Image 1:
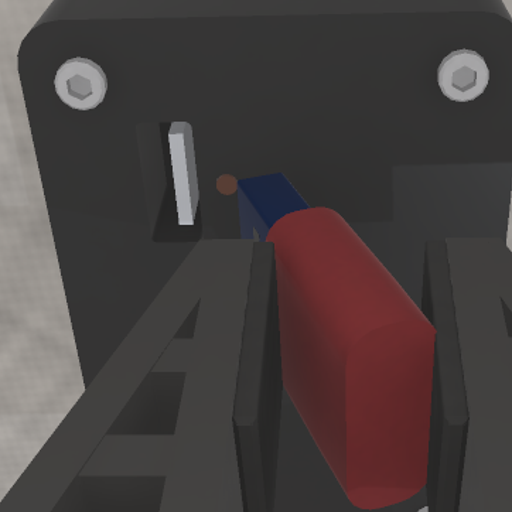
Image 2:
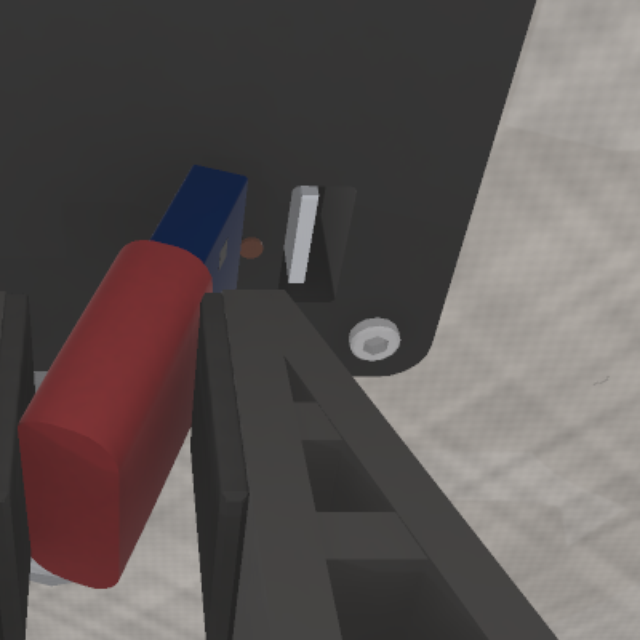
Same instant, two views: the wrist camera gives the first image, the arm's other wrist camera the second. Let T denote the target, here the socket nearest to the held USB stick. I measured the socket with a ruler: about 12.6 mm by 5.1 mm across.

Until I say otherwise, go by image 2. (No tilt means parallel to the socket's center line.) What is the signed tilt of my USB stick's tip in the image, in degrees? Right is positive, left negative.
20°

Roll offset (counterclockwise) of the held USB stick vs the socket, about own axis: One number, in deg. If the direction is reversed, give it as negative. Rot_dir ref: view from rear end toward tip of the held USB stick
0

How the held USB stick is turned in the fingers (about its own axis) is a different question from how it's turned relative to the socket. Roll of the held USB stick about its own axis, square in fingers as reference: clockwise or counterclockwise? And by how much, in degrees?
0°

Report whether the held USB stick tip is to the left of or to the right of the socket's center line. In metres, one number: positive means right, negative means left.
-0.0078

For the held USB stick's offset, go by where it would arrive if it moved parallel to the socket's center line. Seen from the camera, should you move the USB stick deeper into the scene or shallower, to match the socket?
Deeper

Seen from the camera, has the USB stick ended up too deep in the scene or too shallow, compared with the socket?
Too shallow
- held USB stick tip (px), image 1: (263, 232)
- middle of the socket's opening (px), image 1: (170, 184)
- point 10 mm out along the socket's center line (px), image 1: (156, 237)
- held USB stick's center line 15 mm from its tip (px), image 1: (318, 313)
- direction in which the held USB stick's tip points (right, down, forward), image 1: [-0.36, -0.52, 0.78]
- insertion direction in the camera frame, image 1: [-0.01, -0.57, 0.82]
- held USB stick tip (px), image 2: (215, 229)
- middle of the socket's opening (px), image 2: (314, 247)
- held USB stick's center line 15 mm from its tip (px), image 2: (150, 354)
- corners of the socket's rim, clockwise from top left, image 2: (293, 185), (357, 186), (334, 302), (276, 301)
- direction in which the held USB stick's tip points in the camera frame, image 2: [0.39, -0.69, 0.61]
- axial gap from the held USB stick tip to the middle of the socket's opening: 0.0027 m
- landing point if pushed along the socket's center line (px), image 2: (214, 209)
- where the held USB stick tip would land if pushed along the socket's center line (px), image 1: (264, 219)
